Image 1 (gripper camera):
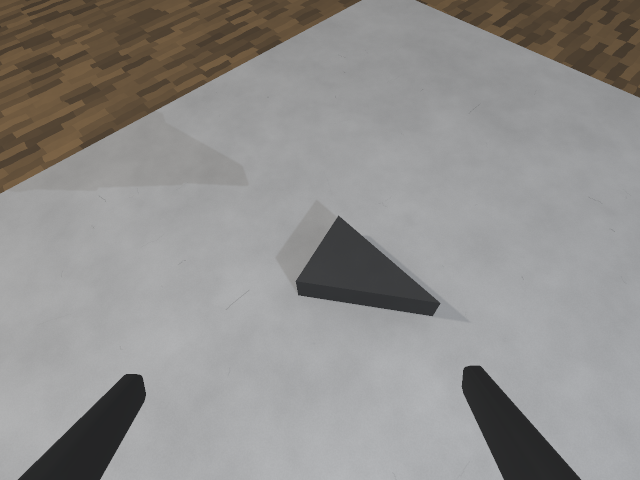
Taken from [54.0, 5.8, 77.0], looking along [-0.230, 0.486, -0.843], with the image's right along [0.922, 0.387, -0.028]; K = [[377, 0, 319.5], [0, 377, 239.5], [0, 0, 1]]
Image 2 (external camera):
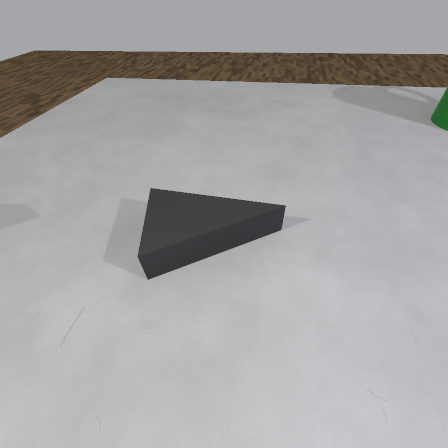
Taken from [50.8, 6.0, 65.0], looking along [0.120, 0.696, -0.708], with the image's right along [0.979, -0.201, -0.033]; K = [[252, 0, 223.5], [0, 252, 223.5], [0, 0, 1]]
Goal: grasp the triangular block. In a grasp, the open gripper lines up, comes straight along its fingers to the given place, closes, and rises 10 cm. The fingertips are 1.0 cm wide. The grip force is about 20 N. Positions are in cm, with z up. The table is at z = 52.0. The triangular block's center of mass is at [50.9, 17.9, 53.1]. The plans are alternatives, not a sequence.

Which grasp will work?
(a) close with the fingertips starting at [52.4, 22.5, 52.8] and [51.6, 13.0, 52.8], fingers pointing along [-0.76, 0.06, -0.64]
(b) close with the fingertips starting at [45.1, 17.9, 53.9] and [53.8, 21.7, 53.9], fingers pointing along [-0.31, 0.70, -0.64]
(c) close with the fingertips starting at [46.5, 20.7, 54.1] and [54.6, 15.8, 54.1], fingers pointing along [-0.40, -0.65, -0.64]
(a)

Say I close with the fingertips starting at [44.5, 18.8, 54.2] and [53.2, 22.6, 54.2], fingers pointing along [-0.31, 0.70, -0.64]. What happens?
It slips out of the fingers as they lift.

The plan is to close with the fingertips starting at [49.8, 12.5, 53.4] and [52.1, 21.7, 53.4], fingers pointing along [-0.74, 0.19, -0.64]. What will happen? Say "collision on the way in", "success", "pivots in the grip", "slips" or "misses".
success

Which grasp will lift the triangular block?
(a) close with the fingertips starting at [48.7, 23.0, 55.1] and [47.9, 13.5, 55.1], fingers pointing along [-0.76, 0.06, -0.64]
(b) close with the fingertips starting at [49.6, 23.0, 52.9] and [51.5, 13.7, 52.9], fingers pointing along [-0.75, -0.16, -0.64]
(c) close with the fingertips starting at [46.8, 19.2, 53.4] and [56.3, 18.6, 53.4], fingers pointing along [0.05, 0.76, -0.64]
(b)

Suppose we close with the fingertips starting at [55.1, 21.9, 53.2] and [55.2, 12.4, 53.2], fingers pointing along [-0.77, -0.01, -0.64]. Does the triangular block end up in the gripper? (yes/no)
yes
